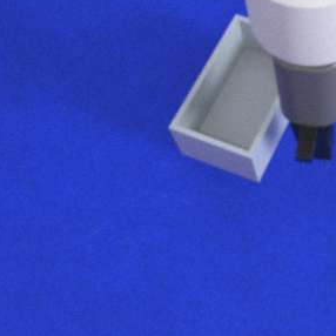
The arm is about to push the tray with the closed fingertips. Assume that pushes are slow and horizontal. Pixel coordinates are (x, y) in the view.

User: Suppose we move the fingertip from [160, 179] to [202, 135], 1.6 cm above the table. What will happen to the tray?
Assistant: It slides along with almost no turn.
